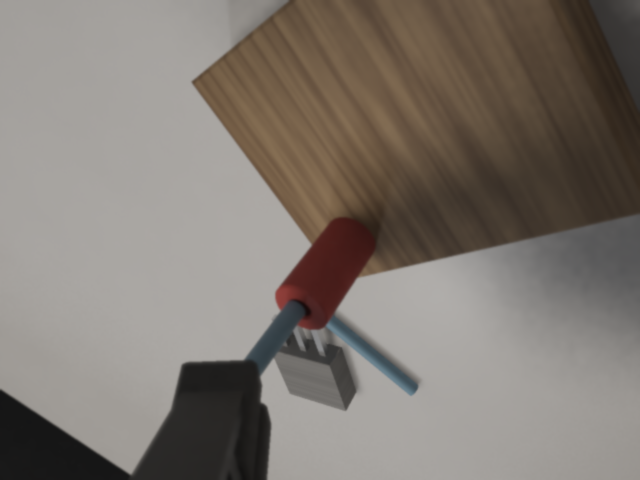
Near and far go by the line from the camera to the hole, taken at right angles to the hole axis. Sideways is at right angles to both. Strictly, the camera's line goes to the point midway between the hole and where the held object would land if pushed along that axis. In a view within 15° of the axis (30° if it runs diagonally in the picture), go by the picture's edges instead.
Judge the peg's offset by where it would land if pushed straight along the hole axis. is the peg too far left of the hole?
yes
